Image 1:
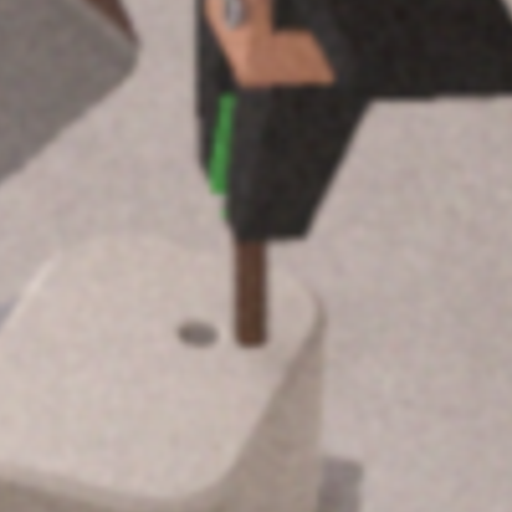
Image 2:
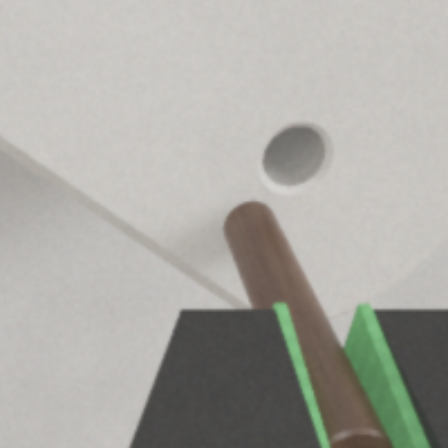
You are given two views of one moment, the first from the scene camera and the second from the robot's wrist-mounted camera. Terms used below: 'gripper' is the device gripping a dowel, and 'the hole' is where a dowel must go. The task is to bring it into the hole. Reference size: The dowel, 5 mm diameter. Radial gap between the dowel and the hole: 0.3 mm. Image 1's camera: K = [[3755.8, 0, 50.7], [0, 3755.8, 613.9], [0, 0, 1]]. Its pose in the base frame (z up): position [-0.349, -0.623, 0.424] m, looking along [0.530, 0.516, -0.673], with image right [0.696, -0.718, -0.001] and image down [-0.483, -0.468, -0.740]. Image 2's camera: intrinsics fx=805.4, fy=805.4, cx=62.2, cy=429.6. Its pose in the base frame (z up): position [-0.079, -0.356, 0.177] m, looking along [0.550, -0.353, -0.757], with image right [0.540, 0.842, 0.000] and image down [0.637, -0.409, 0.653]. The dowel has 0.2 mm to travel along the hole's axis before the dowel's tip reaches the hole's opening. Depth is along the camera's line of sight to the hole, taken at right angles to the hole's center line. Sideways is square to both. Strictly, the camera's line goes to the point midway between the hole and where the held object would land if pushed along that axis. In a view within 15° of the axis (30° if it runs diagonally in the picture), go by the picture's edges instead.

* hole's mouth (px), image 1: (200, 332)
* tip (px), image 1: (251, 338)
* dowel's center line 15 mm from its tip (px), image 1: (250, 250)
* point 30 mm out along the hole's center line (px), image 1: (205, 152)
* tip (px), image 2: (248, 224)
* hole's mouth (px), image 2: (295, 159)
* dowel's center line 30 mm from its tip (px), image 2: (332, 412)
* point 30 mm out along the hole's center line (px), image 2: (398, 348)
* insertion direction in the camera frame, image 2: [0.00, -0.65, 0.76]
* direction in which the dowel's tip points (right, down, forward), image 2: [-0.01, -0.62, 0.78]
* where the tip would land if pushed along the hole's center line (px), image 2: (248, 223)
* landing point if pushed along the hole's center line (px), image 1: (251, 340)
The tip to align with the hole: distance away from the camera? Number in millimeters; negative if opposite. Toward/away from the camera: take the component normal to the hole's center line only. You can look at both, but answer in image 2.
-3.7
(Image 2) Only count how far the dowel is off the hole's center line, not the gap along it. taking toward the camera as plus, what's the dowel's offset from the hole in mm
-3.7 mm
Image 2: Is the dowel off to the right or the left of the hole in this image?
The left
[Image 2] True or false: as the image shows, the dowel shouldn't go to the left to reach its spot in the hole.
True
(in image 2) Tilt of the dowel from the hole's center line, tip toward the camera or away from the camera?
away
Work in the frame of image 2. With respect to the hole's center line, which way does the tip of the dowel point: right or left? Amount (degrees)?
left, 1.5°
